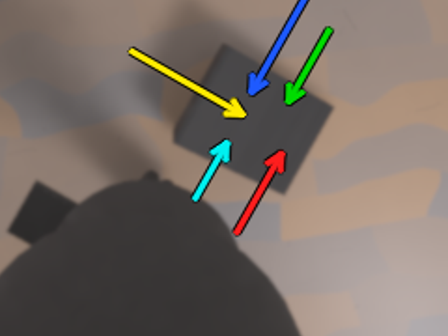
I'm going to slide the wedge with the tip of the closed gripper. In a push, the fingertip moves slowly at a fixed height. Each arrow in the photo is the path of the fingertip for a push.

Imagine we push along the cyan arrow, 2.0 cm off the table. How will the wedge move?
It slides along with almost no turn.
